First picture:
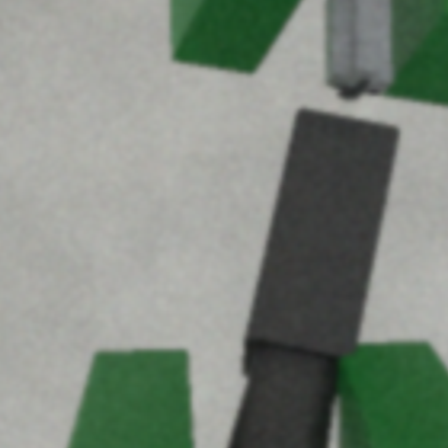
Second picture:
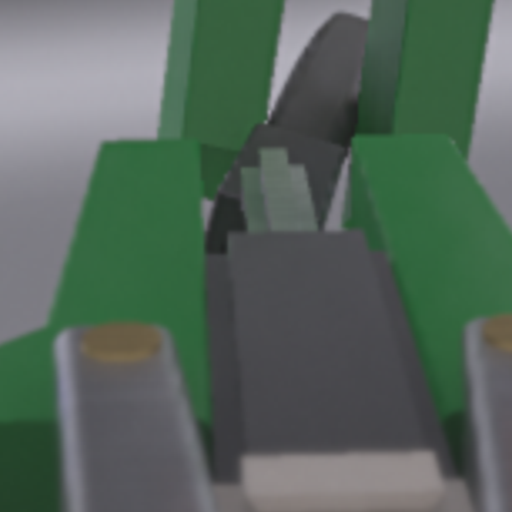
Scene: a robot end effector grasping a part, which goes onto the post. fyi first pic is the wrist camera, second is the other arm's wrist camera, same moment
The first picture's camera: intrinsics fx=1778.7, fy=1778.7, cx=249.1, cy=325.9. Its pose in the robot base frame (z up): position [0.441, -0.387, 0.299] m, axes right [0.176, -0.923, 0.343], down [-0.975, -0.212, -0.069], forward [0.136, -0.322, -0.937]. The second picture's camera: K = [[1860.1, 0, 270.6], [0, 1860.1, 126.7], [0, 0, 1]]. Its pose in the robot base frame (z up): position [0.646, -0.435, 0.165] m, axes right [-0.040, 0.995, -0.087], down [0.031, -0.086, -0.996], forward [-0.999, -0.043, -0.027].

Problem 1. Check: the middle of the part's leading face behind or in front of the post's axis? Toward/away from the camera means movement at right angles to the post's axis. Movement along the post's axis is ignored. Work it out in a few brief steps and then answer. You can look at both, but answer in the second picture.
The second picture: leading end at (254, 254), post at (272, 176)
The first picture: leading end at (345, 140), post at (358, 90)
Let g be the gap along the axis, d the offset away from the second picture's camera, and s the offset to the right in the second picture
s ≈ -2.5 mm
In the second picture it looks -6.5 mm out along the axis: 0.31 g - 0.95 d - 0.02 s = -6.5
In the first picture it looks 4.6 mm out along the axis: 0.88 g + 0.42 d - 0.22 s = 4.6
Solving: g = 1.1 mm, d = 7.3 mm
Answer: behind
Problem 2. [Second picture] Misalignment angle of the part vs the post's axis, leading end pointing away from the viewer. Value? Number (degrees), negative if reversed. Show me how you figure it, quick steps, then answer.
Leading end at (254, 254)
50 mm back along its center line: (320, 109)
If it were straight, that would be at (236, 103)
The difference has a component of 15.4 px away from the viewer
At about 8.42 px/mm, that's 15.4 / 8.42 = 1.8 mm
Its back end leans asin(1.8 / 50) = 2° that way, so its leading end points toward the viewer
Answer: -2
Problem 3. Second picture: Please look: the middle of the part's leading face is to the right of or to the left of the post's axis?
left
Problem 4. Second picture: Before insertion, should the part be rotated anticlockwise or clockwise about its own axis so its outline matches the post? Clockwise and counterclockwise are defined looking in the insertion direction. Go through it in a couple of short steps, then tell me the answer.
Across its leading end, its midline runs from (202, 238) to (306, 270)
Matched to the post, that would run from (200, 252) to (308, 257)
So it's rolled about 15° anticlockwise
Answer: clockwise
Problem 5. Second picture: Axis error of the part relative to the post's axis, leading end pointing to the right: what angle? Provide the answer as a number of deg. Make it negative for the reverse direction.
-11
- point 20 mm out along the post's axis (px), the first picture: (358, 300)
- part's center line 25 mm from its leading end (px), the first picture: (291, 387)
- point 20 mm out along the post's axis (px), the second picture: (261, 114)
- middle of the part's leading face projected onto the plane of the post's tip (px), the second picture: (255, 259)
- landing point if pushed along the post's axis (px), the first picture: (345, 129)
